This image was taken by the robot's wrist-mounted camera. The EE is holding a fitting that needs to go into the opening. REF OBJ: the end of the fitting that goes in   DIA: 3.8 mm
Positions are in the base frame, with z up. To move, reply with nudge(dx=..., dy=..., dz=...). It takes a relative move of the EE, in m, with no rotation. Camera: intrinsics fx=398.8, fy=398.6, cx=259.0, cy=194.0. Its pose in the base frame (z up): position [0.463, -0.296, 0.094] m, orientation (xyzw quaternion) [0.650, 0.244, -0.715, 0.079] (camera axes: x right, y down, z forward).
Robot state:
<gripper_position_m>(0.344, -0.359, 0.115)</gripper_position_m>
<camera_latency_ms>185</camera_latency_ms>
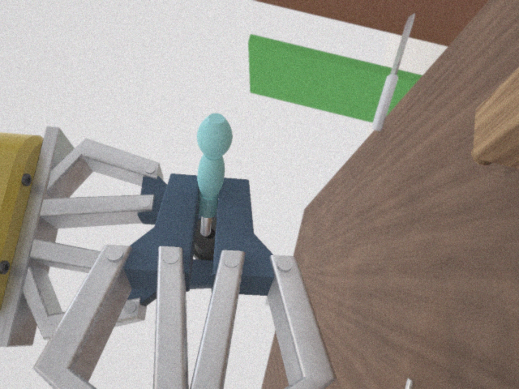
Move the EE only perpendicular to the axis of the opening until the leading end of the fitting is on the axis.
nudge(dx=-0.001, dy=0.001, dz=-0.001)
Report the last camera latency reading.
185 ms
